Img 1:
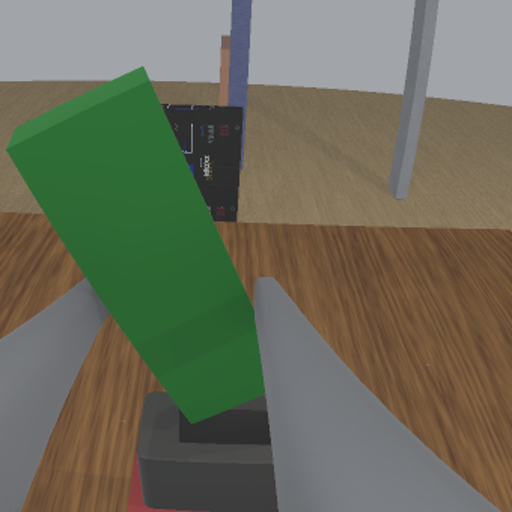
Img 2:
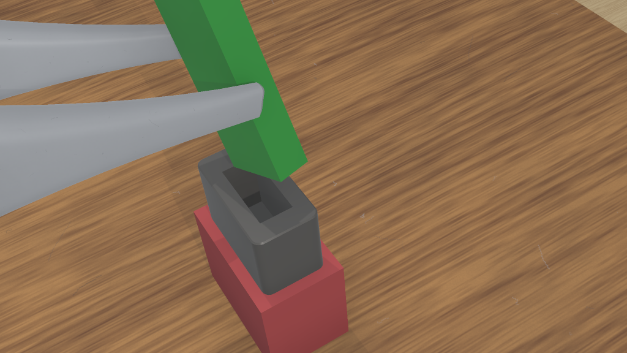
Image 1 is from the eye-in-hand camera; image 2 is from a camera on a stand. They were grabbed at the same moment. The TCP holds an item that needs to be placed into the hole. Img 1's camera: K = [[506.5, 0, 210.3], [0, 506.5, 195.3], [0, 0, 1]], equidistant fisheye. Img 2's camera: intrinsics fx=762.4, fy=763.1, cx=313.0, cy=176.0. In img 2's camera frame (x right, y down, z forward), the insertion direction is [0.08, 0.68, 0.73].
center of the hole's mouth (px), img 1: x=228, y=426
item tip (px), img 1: x=233, y=388
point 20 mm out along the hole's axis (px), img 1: x=231, y=391
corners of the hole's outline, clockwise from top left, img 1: x=178, y=407, x=277, y=410, x=281, y=444, x=175, y=442
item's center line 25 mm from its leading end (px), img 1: x=209, y=347
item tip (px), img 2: x=269, y=164
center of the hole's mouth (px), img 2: x=256, y=188
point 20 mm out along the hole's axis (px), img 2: x=250, y=158
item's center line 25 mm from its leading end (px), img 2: x=248, y=116
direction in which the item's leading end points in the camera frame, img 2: [0.34, 0.81, 0.47]
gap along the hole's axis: 13 mm
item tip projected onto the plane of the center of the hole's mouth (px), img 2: x=273, y=183
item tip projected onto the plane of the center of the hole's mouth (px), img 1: x=231, y=410
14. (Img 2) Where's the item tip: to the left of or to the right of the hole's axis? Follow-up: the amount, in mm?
8 mm right
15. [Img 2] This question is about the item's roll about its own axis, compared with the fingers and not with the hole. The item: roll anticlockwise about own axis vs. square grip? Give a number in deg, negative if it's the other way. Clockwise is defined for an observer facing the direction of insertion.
14
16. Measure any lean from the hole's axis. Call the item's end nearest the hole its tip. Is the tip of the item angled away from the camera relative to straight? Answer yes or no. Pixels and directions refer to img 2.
no
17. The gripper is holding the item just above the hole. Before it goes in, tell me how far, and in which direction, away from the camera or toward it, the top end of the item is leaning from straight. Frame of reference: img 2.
19 degrees, away from the camera
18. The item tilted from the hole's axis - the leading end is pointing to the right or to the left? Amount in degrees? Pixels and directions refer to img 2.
13 degrees right
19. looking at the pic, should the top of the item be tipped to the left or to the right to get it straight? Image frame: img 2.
right
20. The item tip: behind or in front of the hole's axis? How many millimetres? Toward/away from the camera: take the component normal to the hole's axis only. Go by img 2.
2 mm behind
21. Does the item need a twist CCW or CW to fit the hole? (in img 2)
It needs a 13° twist CW.
